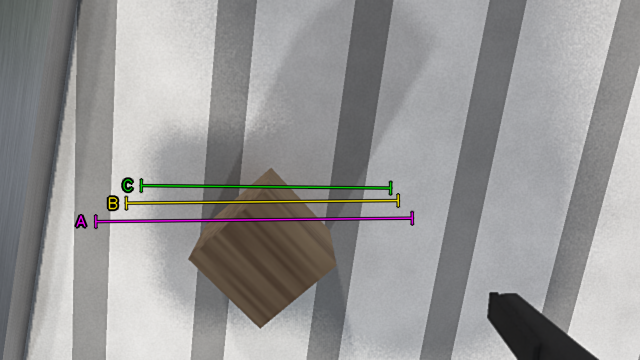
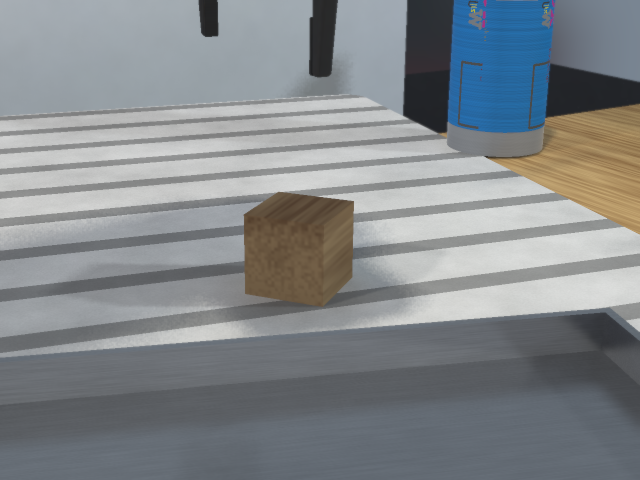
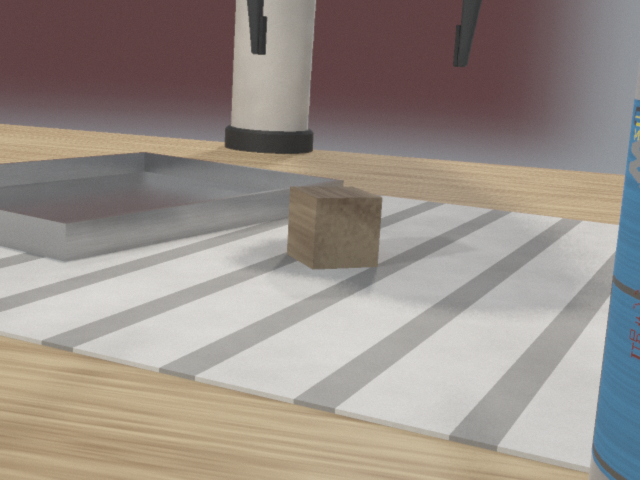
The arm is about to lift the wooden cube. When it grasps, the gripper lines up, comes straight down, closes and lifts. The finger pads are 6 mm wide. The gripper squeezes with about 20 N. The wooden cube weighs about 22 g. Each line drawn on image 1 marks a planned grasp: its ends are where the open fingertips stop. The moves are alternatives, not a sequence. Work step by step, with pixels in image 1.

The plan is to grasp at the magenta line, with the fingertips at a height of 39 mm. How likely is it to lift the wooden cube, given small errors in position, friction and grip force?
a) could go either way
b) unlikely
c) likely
Open fingertips: (95, 221) and (412, 218)
Way in: clear.
Between the pads: nothing. They close 5 mm short of it.
Answer: b

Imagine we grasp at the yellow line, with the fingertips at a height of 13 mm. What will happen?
Open fingertips: (126, 203) and (398, 200)
Way in: clear.
The fingers overlap it by 20 mm from their tips.
They meet a corner or a slope.
That's too steep for friction to hold.
Answer: It slips out as the fingers close.
